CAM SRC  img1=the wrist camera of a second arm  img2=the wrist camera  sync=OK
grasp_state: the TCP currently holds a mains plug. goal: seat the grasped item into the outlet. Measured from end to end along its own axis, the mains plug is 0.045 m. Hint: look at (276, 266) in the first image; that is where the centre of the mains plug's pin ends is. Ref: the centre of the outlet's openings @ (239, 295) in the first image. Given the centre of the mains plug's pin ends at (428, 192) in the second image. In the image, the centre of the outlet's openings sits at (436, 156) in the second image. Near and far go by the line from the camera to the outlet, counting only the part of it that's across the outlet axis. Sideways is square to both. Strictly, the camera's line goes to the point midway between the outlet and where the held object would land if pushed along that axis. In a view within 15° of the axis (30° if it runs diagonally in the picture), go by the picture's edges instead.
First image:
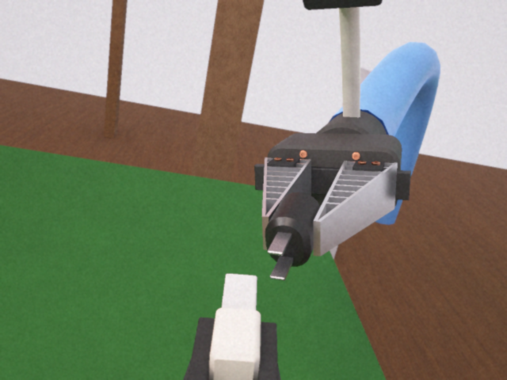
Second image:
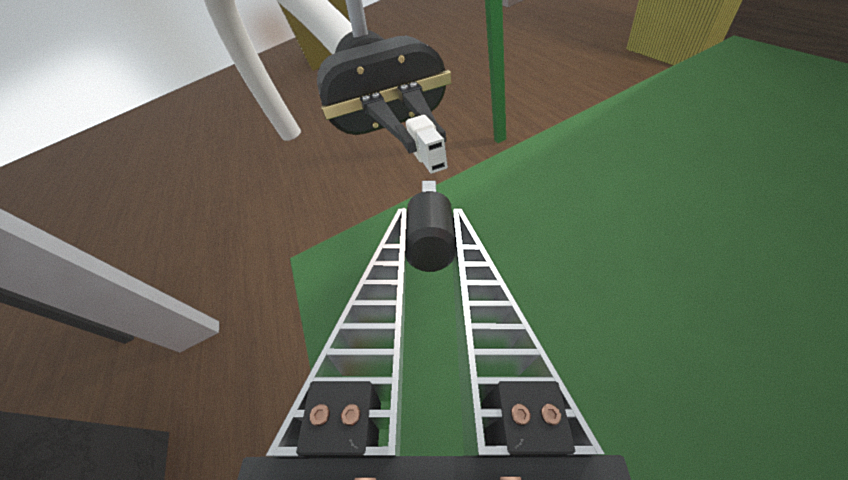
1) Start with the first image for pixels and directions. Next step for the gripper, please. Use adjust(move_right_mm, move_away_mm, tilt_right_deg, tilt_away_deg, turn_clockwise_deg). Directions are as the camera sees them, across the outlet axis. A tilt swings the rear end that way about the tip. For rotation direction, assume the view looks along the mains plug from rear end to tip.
adjust(-13.5, -5.6, -18, -1, -10)
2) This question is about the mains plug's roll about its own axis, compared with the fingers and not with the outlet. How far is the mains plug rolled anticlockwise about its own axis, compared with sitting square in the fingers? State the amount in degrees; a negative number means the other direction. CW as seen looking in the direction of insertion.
0
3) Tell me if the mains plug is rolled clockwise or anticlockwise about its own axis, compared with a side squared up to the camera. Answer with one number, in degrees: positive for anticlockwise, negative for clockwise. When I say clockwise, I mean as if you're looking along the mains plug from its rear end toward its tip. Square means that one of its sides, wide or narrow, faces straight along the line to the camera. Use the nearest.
-25
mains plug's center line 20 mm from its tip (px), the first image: (288, 240)
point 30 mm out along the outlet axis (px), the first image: (243, 244)
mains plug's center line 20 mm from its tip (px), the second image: (429, 216)
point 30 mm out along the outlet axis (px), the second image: (457, 182)
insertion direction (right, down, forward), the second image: [-0.31, -0.62, 0.72]
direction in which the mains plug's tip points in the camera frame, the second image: [-0.01, -0.69, 0.72]
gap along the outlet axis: 23.3 mm
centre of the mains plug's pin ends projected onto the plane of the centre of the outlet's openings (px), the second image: (415, 171)
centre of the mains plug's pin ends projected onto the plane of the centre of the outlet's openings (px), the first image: (277, 307)
